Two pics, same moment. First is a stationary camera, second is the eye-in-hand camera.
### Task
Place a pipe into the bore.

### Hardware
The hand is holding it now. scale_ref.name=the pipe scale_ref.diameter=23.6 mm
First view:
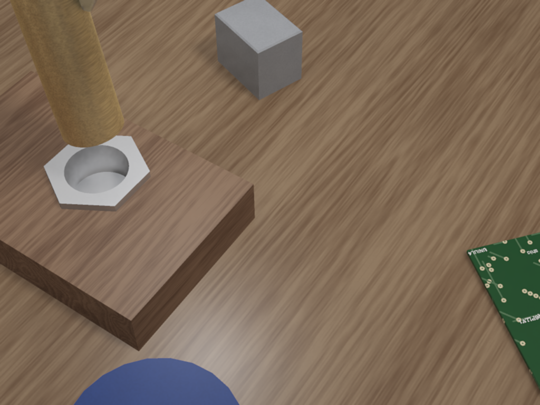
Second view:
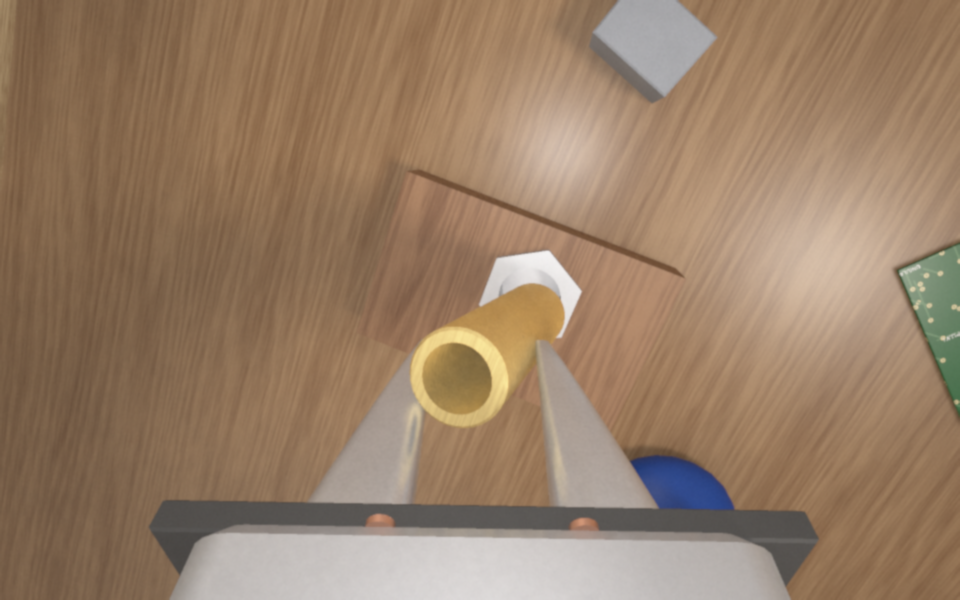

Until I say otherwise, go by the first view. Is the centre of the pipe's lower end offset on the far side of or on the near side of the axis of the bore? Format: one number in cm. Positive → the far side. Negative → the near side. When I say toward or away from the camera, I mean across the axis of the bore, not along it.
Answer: -0.13
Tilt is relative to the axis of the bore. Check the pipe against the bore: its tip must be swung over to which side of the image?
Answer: Left
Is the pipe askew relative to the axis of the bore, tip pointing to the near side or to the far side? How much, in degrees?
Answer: Near side, 10°
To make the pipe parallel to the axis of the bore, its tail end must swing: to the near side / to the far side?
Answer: Near side
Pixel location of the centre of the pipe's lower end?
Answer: [93, 127]
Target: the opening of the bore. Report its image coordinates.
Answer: [96, 168]
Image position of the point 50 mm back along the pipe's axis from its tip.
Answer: [51, 8]
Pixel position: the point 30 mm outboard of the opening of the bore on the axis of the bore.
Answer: [83, 114]
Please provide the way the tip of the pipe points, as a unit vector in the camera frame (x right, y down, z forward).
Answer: [0.14, 0.73, 0.67]
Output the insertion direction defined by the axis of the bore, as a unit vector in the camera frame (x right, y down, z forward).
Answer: [0.01, 0.63, 0.77]
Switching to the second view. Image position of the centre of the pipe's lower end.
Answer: [532, 314]
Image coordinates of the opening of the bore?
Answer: [529, 298]
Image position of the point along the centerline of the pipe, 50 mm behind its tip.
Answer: [495, 346]
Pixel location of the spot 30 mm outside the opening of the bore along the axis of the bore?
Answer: [524, 320]
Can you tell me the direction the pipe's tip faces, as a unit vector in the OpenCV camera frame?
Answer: [0.30, -0.15, 0.94]
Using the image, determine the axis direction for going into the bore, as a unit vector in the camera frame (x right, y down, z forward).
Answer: [0.15, -0.26, 0.95]
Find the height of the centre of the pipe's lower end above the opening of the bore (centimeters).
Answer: 2.36 cm
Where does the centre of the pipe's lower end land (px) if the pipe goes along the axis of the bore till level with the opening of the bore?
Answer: [536, 298]
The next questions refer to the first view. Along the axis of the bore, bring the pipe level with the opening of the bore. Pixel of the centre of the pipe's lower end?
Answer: [103, 169]
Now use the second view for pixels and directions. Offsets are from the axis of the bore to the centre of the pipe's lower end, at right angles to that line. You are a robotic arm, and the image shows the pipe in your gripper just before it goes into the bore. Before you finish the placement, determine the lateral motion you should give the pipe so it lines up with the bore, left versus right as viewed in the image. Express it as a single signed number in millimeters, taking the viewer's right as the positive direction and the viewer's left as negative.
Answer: -2.6 mm
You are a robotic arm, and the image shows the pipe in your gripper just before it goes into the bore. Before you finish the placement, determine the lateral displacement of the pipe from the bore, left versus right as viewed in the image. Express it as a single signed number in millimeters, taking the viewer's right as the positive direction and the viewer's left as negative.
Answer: +2.6 mm
